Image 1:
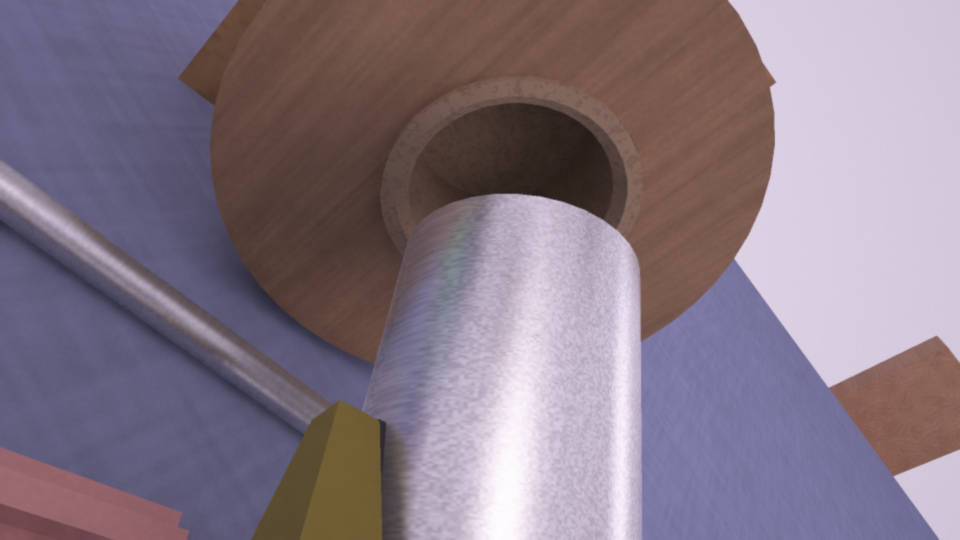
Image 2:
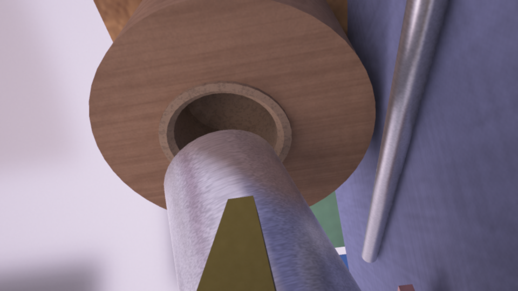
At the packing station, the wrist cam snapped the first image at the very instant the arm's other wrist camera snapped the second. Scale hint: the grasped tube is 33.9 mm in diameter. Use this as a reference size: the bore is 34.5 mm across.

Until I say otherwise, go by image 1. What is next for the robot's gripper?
Tilt the grasped tube's back end 12° right and 12° to the near side, pivoting on its tip. Then guide it straight in.
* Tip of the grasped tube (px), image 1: (520, 274)
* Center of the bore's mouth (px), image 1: (511, 204)
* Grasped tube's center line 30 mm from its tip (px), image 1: (493, 479)
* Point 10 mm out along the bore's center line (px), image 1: (516, 240)
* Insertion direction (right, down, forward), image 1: [-0.04, -0.64, 0.77]
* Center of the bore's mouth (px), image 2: (226, 140)
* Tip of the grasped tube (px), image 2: (224, 179)
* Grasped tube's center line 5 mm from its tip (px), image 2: (228, 190)
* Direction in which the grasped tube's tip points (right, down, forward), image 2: [-0.31, -0.54, 0.79]
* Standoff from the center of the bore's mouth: 17.7 mm
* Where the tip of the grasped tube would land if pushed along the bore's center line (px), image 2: (226, 140)
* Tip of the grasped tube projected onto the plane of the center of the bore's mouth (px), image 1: (511, 204)
